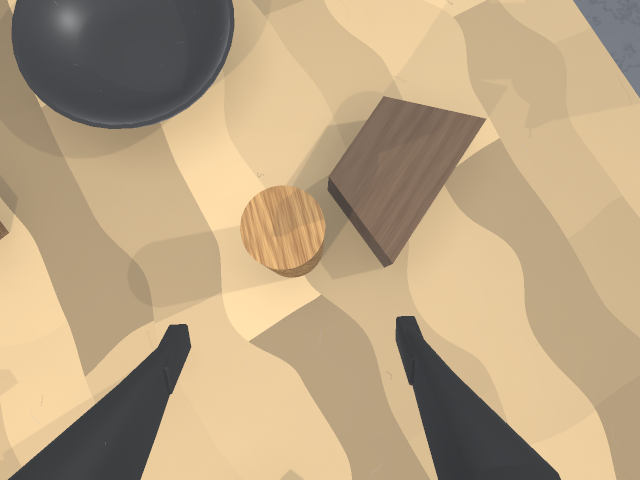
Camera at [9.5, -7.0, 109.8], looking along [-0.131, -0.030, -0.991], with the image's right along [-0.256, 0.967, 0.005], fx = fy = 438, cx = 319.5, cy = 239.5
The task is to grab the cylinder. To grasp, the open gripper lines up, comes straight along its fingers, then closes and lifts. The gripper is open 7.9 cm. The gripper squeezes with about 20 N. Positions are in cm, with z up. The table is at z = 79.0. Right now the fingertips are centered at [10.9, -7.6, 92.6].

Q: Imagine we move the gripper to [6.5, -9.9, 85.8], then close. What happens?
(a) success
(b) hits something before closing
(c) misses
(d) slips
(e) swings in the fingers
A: a

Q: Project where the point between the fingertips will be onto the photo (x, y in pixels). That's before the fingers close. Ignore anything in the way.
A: [281, 232]

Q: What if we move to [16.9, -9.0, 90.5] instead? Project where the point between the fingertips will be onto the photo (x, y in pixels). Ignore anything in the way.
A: [225, 460]

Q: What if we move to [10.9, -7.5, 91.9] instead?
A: [297, 330]
